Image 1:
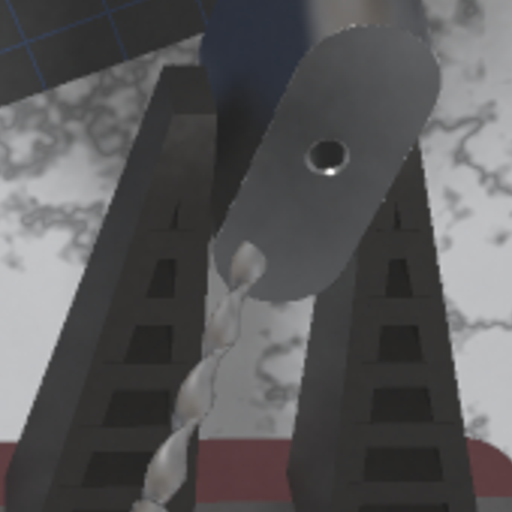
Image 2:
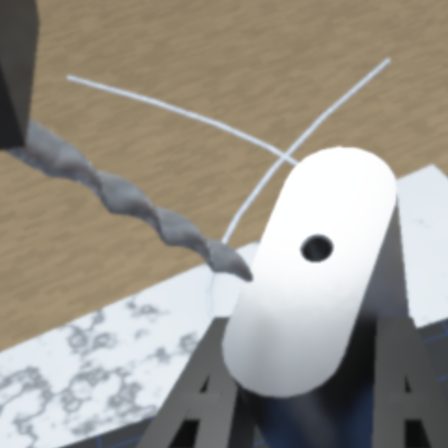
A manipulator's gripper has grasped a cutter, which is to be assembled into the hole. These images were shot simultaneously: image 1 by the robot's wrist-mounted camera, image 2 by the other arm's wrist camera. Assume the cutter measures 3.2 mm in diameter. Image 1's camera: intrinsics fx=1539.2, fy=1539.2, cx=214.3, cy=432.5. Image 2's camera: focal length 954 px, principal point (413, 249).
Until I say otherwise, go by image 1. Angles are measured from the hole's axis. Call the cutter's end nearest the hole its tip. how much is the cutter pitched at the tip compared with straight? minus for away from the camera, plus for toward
+5°
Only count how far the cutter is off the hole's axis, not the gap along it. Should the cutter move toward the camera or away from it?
toward
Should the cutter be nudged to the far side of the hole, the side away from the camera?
No
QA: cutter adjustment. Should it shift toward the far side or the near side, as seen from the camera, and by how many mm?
Near side, 5.0 mm
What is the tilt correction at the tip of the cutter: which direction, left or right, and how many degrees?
Left, 21°
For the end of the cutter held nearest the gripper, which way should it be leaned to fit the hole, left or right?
right
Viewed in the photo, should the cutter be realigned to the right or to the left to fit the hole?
Right
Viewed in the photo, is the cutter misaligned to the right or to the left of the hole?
Left
